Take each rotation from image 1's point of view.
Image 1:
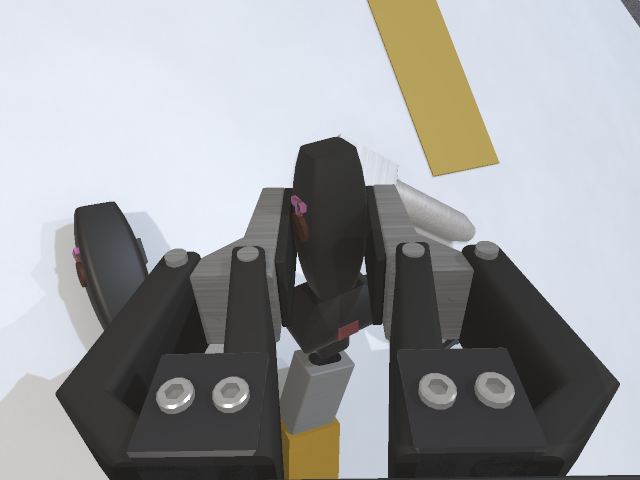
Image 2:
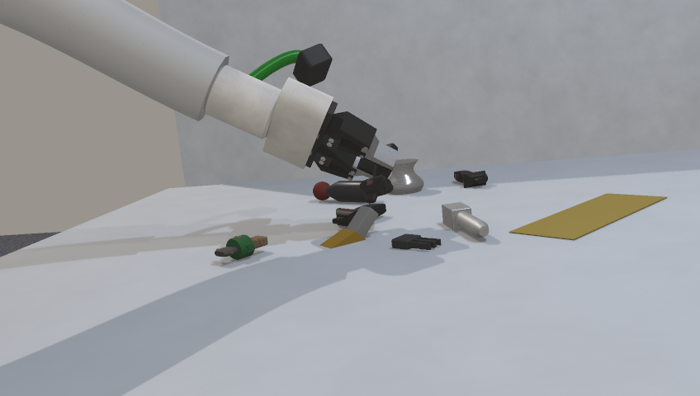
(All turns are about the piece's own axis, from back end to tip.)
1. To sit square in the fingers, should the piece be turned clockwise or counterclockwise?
clockwise

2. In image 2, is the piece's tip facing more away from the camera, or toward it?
toward
